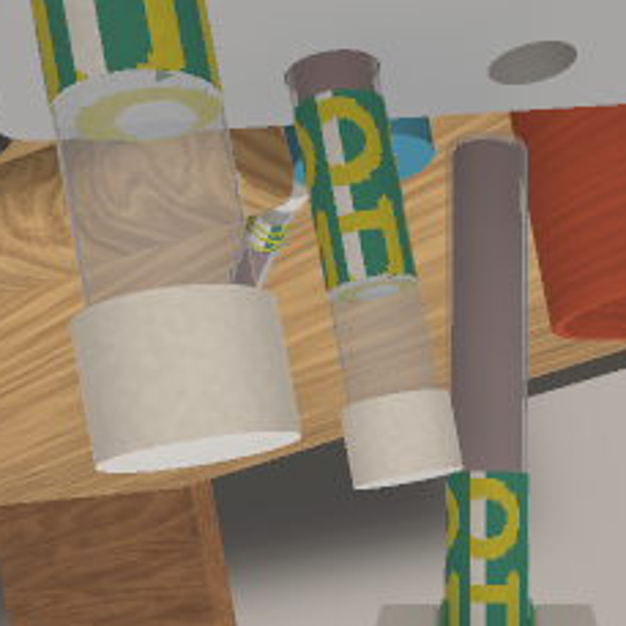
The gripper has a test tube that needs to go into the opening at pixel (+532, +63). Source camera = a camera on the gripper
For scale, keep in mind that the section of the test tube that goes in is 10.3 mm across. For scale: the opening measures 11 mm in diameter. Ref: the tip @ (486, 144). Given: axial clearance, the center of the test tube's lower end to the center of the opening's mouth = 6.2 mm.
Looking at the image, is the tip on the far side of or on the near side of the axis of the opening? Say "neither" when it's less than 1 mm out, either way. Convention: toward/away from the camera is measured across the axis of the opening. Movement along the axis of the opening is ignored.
far side
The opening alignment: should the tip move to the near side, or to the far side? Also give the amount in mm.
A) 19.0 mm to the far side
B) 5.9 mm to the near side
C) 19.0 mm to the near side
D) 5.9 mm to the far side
B
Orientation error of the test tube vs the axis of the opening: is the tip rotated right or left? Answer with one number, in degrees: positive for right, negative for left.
10.8
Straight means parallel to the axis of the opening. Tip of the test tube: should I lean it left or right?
Left.
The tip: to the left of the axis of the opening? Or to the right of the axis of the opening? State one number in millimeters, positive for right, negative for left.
-7.4
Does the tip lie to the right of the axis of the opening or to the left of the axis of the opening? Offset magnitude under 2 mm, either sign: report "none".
left
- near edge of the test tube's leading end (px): (482, 130)
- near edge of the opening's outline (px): (530, 43)
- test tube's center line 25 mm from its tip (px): (486, 341)
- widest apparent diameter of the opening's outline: 92 px
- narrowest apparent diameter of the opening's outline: 39 px
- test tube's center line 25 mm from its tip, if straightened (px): (524, 338)
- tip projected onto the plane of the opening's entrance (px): (477, 97)
